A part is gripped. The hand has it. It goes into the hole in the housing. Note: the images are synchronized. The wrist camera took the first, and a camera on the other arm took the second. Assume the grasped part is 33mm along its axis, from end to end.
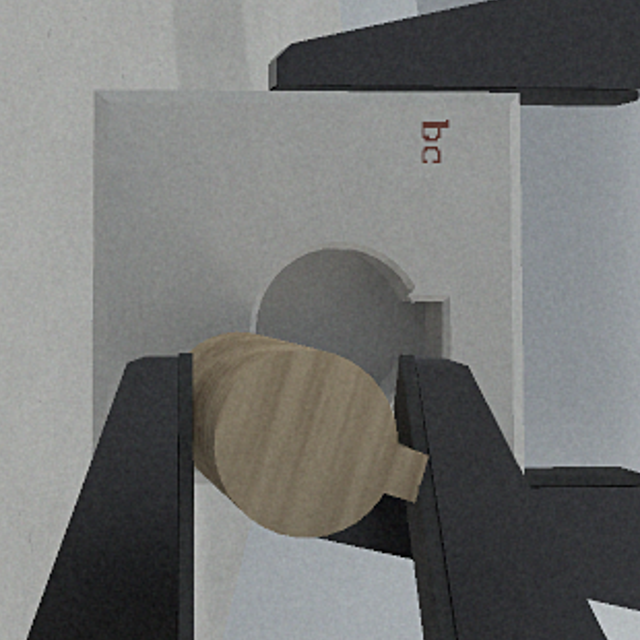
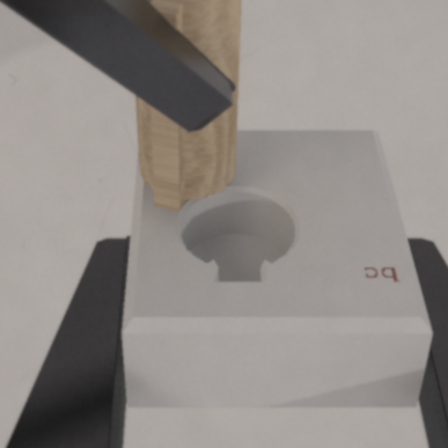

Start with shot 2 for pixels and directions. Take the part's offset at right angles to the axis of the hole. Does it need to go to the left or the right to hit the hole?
right
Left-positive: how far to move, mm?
-7 mm
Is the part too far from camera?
Yes
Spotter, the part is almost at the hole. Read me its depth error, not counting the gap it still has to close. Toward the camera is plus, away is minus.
-10 mm
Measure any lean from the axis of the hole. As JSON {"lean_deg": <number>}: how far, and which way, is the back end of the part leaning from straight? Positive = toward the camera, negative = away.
{"lean_deg": 4}
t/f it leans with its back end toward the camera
true
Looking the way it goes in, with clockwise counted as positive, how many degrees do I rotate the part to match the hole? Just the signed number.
-17
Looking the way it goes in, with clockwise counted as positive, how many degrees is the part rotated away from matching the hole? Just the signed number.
+17
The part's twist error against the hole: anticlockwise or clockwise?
The twist error is clockwise.
